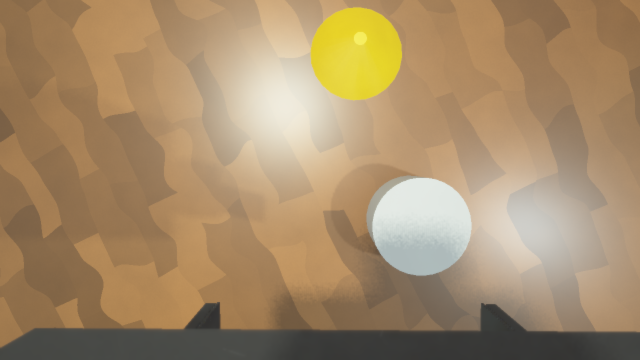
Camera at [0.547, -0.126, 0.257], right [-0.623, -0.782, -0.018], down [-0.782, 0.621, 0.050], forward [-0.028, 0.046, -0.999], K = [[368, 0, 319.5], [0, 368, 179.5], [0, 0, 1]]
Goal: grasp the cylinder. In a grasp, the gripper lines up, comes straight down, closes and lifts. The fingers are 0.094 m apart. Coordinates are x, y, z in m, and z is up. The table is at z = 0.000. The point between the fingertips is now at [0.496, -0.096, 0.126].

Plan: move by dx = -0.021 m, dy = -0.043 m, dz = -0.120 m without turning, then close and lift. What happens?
It's held firmly, and lifts cleanly.

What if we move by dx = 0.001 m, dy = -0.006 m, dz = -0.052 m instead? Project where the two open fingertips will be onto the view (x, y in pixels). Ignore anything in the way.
[257, 269] and [445, 270]

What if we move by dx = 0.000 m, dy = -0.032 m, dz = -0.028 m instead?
[296, 249] and [514, 249]

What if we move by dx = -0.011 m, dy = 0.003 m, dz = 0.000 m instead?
[233, 349] and [492, 351]

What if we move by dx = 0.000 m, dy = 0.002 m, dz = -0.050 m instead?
[246, 280] and [435, 281]

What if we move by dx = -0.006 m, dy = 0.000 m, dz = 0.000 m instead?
[231, 335] and [491, 337]

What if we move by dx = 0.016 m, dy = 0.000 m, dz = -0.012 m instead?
[203, 277] and [442, 278]
